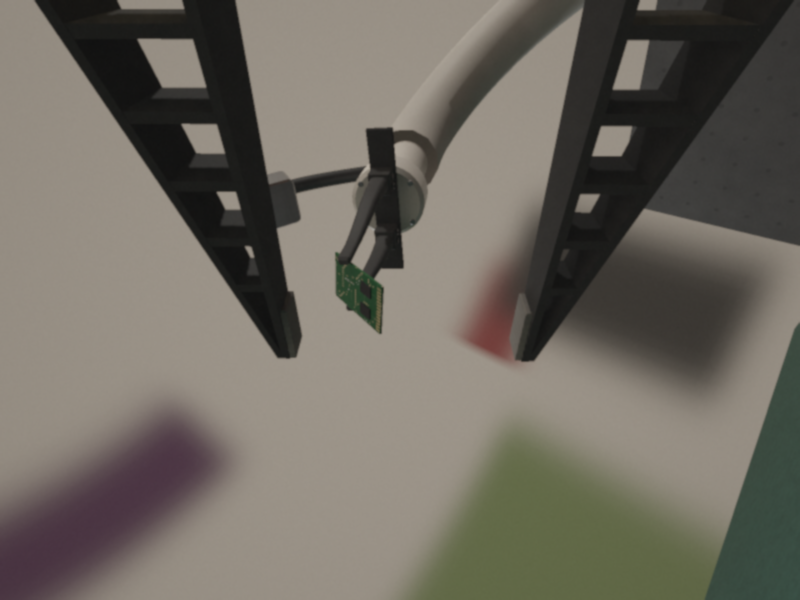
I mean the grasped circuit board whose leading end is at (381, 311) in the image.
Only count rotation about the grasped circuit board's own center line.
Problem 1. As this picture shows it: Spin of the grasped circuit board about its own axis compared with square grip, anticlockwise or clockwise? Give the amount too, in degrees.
clockwise, 9°
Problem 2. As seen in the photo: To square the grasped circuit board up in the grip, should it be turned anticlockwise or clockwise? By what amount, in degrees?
anticlockwise, 9°
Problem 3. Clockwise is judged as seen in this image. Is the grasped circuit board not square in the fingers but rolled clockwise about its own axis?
yes
